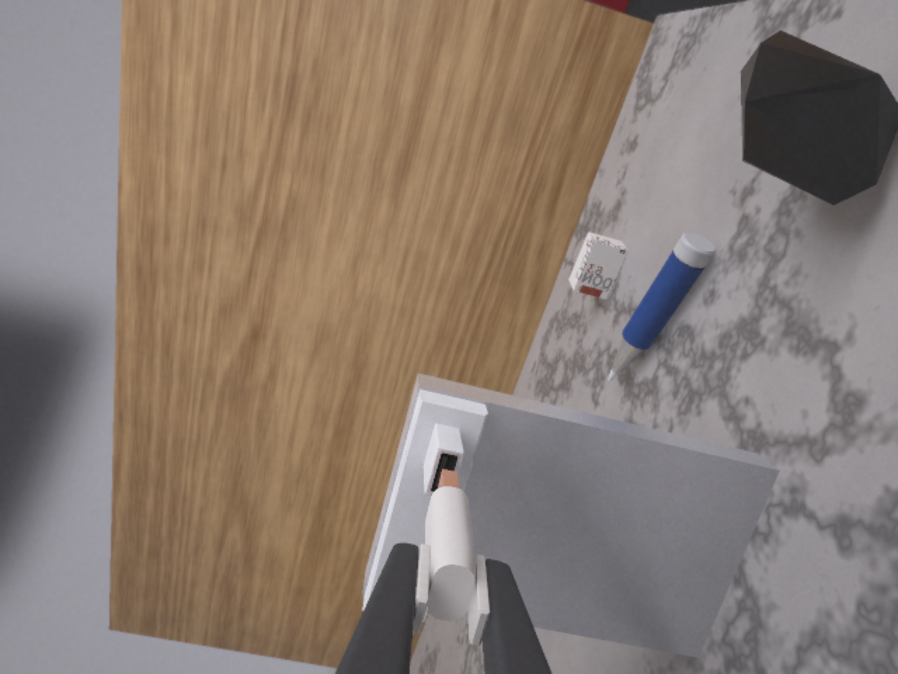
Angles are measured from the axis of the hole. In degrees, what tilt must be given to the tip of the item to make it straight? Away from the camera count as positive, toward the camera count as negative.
-1.6°

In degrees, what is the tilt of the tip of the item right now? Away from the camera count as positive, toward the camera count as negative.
+1.6°

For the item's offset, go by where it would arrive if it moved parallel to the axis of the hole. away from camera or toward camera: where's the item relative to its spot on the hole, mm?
away from camera, 2.0 mm

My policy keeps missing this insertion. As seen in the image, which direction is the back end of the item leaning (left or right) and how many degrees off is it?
Left, 1.6 degrees
